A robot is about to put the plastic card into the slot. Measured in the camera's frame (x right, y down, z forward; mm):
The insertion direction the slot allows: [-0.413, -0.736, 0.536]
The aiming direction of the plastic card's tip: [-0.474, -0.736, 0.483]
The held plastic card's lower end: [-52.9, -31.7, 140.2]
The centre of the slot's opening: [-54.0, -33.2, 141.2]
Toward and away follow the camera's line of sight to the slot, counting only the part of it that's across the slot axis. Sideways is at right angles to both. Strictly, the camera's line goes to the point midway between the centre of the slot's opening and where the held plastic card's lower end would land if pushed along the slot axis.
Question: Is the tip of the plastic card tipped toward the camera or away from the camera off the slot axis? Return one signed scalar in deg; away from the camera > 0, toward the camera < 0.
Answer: -2

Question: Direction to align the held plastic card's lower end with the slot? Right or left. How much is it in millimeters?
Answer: 0.3 mm left

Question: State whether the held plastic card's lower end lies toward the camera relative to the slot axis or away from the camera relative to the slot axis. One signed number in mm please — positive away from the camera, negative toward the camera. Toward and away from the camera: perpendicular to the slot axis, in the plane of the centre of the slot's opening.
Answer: 0.1

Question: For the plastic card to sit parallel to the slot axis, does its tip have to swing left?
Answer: No
